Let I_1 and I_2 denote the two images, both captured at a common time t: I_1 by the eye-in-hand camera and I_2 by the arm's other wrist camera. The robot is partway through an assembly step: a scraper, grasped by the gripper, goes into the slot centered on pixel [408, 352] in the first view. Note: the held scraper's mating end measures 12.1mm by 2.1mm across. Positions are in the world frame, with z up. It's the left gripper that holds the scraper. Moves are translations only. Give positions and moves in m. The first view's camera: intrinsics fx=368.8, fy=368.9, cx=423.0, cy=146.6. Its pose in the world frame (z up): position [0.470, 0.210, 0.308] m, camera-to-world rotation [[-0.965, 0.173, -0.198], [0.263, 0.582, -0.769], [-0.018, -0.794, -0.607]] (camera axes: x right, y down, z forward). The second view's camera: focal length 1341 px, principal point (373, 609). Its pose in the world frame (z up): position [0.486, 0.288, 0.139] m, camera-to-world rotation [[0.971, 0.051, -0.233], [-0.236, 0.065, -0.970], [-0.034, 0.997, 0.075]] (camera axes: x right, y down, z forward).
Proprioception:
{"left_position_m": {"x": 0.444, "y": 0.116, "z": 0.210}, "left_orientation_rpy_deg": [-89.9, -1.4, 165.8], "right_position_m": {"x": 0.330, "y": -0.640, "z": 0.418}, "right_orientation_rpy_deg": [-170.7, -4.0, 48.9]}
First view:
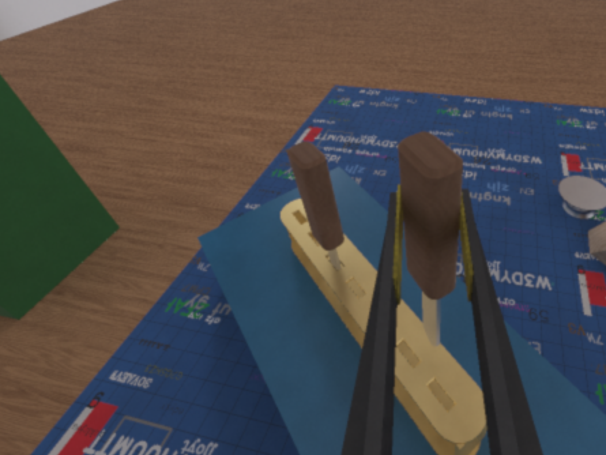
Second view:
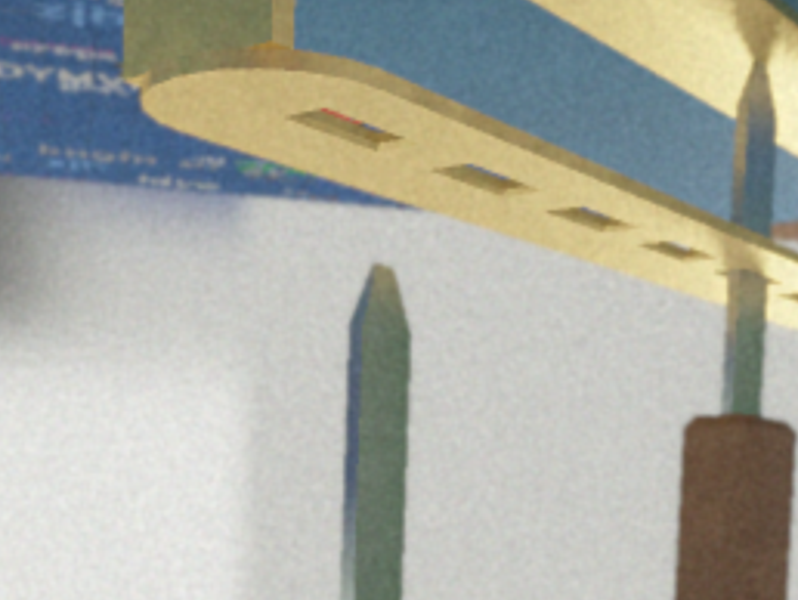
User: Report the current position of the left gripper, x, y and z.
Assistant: {"x": 0.444, "y": 0.116, "z": 0.210}
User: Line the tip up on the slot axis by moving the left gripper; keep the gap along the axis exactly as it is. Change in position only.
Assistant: {"x": 0.012, "y": -0.003, "z": 0.000}
